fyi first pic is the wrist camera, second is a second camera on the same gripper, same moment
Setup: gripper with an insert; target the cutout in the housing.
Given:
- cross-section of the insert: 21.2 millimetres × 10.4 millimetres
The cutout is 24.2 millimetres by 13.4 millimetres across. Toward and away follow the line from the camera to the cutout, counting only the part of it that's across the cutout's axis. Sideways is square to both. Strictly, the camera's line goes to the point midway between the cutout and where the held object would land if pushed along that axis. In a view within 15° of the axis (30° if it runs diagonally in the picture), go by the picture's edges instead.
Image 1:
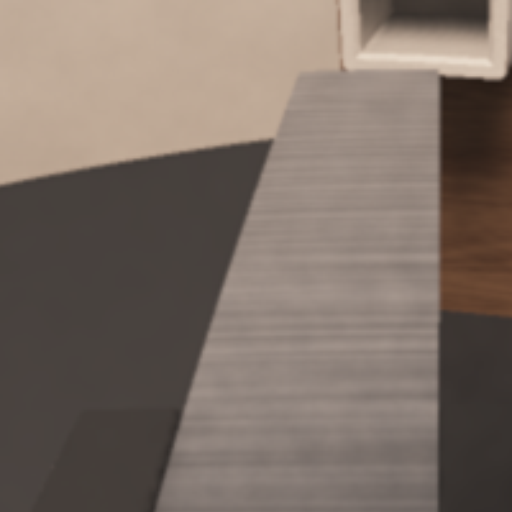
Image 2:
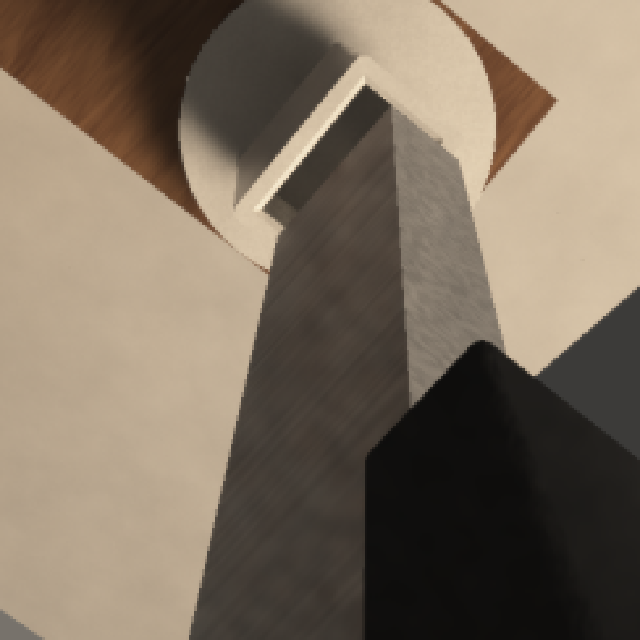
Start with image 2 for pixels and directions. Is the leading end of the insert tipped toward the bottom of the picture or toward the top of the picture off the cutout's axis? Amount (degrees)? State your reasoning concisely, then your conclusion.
Leading end at (367, 198)
50 mm back along its center line: (364, 392)
If it were straight, that would be at (428, 302)
The difference has a component of 91.0 px toward the bottom of the picture
At about 12.19 px/mm, that's 91.0 / 12.19 = 7.5 mm
Its tail end leans asin(7.5 / 50) = 9° that way, so its leading end points toward the top of the picture
Answer: 9° up
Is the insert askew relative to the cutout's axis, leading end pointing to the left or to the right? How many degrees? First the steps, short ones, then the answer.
Leading end at (367, 198)
50 mm back along its center line: (364, 392)
If it were straight, that would be at (428, 302)
The difference has a component of 62.1 px to the left
At about 12.54 px/mm, that's 62.1 / 12.54 = 5.0 mm
Its tail end leans asin(5.0 / 50) = 6° that way, so its leading end points to the right
Answer: 6° right
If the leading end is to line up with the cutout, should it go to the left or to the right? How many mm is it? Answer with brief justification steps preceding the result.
Leading end at (367, 198), cutout at (348, 175)
Gap along the axis ≈ 34.5 mm
Pushed straight in, it lands at (344, 159)
Its miss has a component of 3.8 px to the left
Scale that way ≈ 6.77 px/mm
Offset = 3.8 / 6.77 = 0.6 mm
Answer: 0.6 mm right
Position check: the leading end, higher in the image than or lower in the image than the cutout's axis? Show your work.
Leading end at (367, 198), cutout at (348, 175)
Gap along the axis ≈ 34.5 mm
Pushed straight in, it lands at (344, 159)
Its miss has a component of 15.7 px toward the top of the picture
Scale that way ≈ 6.69 px/mm
Offset = 15.7 / 6.69 = 2.3 mm
Answer: higher
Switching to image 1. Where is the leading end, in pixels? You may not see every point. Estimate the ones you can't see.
(370, 100)
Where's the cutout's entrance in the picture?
(422, 23)
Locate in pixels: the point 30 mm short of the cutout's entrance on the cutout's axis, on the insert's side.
(385, 79)
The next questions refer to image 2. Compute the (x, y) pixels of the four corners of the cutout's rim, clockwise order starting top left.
(365, 83), (435, 140), (331, 265), (261, 210)
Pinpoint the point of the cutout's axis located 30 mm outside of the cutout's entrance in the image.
(368, 210)
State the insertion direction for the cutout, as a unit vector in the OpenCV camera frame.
[-0.10, -0.14, 0.99]
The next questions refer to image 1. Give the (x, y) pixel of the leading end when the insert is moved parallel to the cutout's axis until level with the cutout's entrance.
(414, 33)
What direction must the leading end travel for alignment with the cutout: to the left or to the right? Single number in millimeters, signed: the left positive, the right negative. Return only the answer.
-0.2
